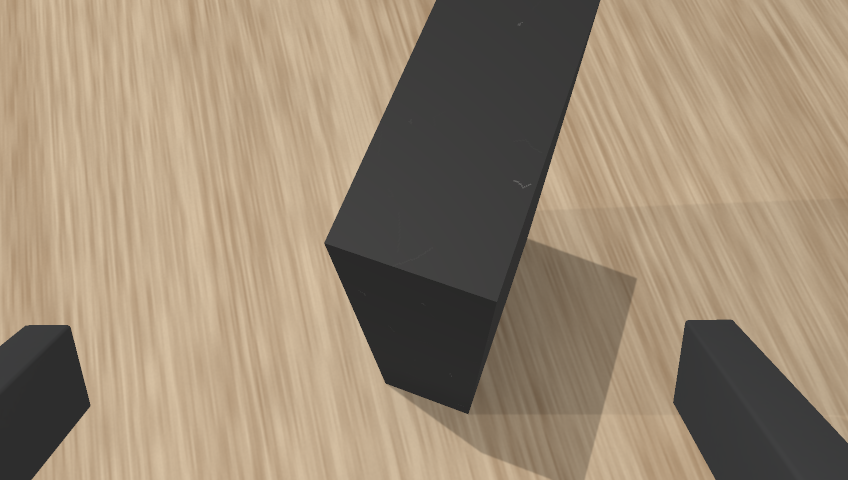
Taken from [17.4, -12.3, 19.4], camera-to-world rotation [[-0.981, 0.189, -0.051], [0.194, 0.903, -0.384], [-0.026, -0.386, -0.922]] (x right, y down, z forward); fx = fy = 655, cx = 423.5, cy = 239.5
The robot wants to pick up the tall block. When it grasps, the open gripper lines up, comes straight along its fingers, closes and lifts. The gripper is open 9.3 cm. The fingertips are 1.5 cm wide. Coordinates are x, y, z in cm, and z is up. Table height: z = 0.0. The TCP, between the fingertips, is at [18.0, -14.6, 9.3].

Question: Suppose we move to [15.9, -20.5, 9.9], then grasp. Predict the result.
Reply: It's held firmly, and lifts cleanly.
